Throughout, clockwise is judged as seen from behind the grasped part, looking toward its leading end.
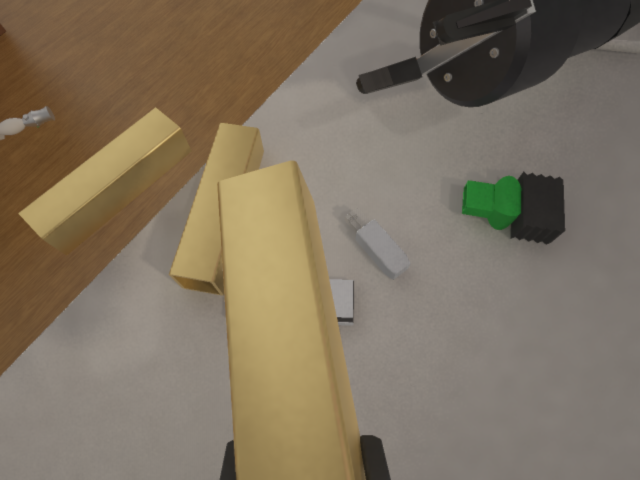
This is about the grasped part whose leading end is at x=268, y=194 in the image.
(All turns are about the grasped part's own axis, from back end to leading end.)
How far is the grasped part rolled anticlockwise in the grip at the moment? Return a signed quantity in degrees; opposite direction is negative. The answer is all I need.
15
